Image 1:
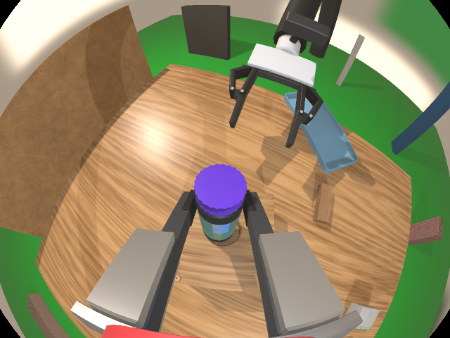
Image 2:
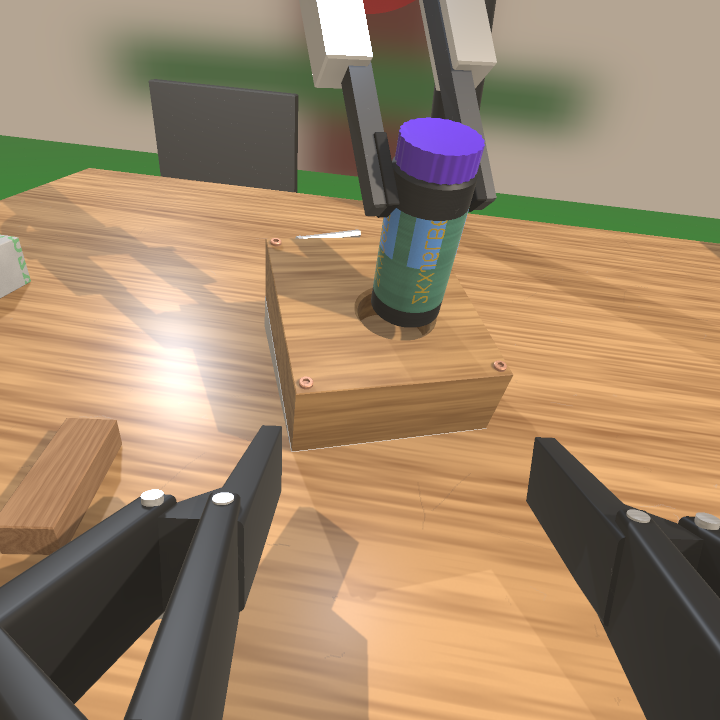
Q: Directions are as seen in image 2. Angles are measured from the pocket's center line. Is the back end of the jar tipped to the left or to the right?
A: left
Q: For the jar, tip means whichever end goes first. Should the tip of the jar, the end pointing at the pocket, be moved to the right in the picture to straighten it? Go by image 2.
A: No
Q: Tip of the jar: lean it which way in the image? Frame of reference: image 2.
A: Left
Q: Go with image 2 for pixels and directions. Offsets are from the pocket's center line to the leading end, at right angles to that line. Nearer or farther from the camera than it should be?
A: farther
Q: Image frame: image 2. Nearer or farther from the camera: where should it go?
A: nearer
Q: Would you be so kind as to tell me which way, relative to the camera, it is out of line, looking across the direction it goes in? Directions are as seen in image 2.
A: Away from the camera
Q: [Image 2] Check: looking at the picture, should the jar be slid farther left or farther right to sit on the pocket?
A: Farther left
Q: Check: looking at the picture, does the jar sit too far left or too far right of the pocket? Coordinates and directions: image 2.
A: Too far right
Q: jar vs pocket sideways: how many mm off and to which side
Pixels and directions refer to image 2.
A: 4 mm, right
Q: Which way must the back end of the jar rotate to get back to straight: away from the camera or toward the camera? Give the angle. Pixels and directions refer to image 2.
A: Away from the camera, 2°
